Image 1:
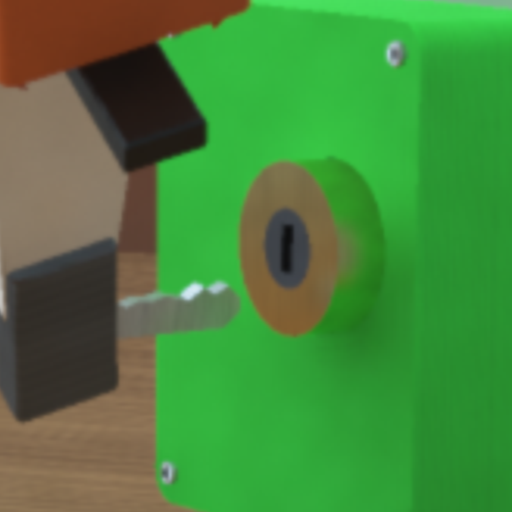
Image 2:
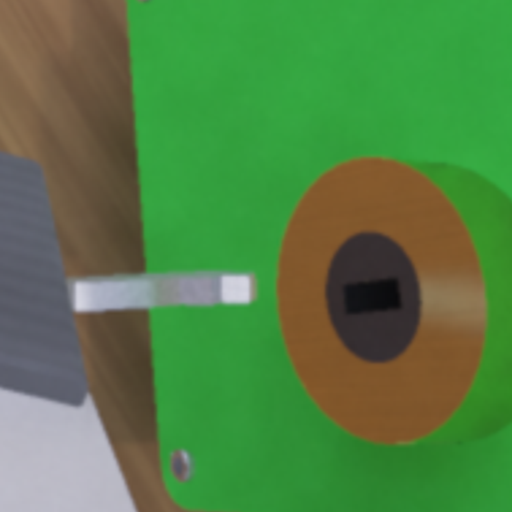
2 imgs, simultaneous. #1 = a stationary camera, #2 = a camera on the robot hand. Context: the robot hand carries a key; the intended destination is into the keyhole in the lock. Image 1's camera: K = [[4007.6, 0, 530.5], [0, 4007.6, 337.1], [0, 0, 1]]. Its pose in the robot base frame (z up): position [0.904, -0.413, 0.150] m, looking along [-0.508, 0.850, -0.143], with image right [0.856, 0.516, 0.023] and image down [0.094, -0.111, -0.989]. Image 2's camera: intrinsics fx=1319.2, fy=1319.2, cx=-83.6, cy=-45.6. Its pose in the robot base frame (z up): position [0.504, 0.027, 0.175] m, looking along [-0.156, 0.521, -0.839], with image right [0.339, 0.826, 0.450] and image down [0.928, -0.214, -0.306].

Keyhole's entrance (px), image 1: (287, 248)
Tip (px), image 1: (235, 302)
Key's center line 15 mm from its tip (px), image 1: (162, 309)
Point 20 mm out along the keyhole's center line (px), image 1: (185, 255)
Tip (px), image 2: (248, 284)
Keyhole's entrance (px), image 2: (371, 296)
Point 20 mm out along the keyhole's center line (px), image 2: (220, 291)
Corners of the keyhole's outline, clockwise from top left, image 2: (342, 284), (398, 276), (402, 309), (346, 315)
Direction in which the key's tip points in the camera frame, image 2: [0.89, 0.07, 0.45]
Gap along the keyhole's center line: 9 mm
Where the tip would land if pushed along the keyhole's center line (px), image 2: (311, 287)
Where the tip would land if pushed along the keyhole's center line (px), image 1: (280, 299)
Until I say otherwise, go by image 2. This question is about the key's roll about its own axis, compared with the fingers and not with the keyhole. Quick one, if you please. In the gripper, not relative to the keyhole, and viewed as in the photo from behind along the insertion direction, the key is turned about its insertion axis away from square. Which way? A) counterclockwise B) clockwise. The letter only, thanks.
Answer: A
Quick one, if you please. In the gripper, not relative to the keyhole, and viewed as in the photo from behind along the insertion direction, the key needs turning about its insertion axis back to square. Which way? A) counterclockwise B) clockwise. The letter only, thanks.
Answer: B
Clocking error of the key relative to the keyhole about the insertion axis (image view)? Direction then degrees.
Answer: CW 10 deg
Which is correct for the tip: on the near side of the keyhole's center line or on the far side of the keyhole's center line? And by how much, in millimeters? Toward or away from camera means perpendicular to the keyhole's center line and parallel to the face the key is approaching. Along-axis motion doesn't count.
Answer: 9 mm to the far side
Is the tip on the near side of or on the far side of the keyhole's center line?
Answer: Far side
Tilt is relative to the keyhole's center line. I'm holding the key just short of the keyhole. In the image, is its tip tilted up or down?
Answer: Up
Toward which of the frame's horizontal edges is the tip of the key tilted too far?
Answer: Toward the top edge
